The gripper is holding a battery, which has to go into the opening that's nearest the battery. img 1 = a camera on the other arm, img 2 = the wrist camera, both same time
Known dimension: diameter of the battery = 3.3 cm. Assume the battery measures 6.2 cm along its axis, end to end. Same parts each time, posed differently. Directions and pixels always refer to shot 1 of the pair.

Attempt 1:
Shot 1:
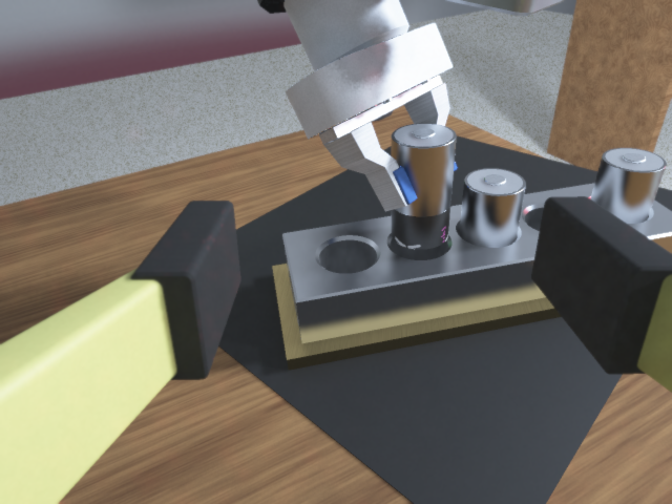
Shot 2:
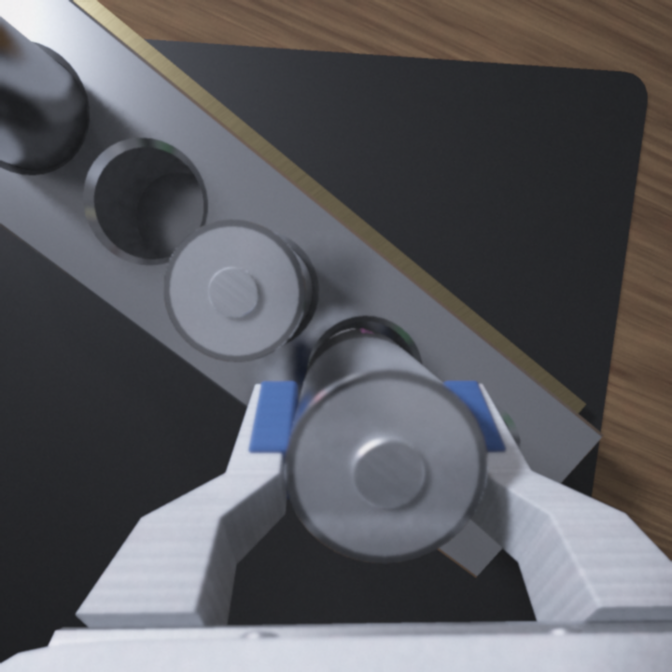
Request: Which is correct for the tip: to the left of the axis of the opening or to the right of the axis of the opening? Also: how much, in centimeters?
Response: 0.00 cm

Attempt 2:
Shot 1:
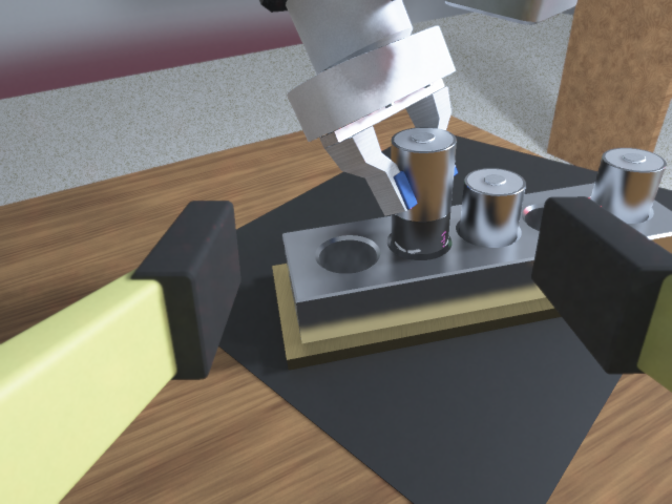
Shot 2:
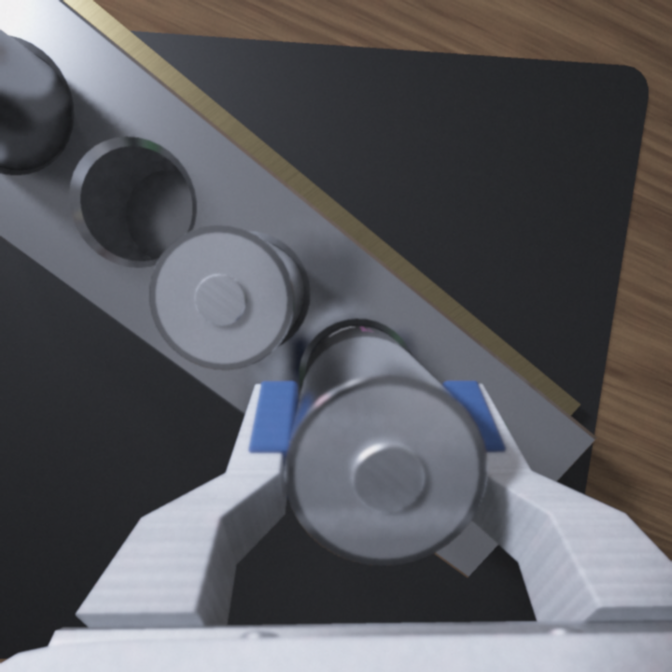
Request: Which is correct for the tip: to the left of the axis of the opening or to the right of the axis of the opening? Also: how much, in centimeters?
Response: 0.01 cm right

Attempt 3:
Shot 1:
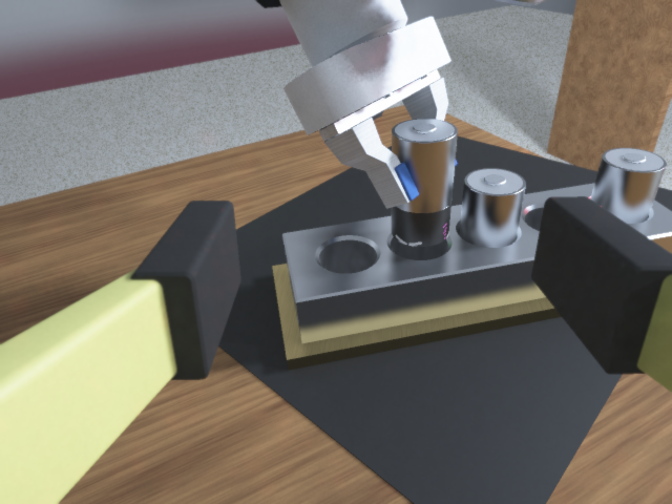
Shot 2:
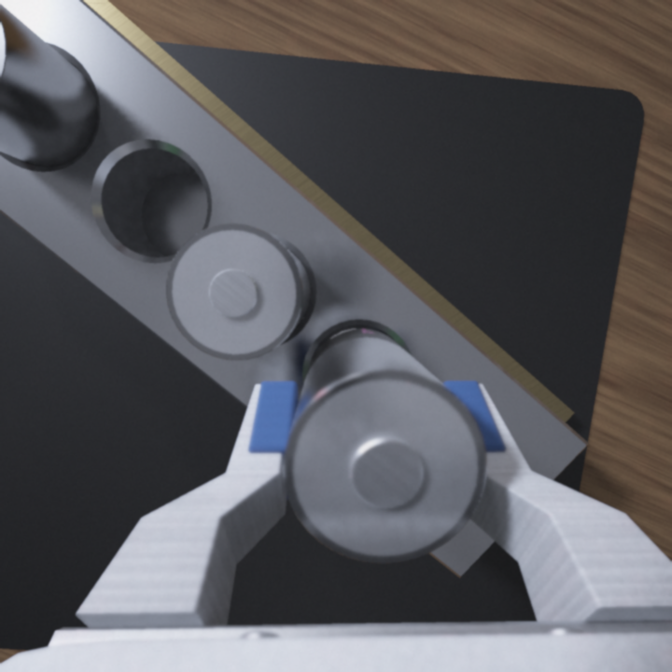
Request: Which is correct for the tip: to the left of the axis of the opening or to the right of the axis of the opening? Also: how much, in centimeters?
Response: 0.01 cm right

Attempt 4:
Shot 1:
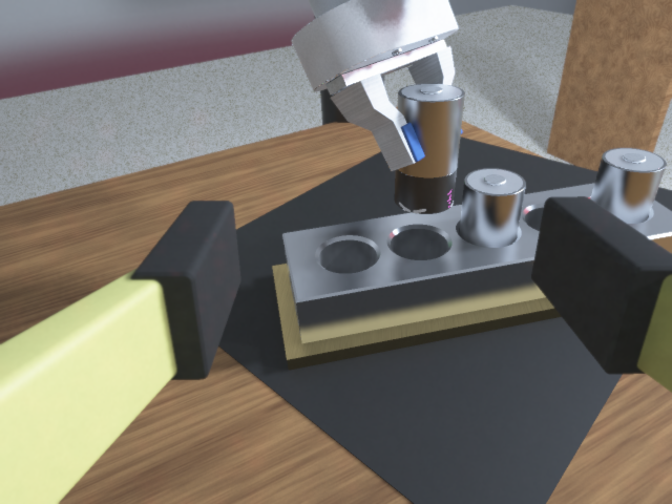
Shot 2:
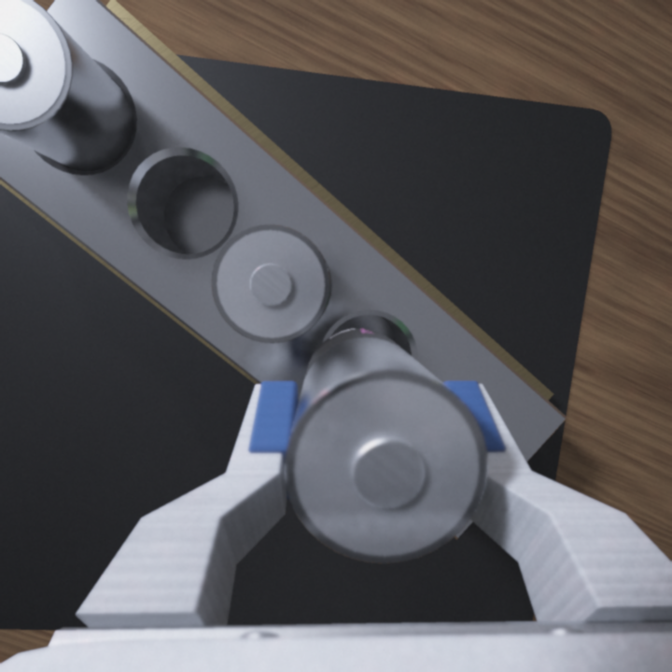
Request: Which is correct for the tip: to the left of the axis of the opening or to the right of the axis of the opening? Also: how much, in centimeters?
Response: 0.15 cm right
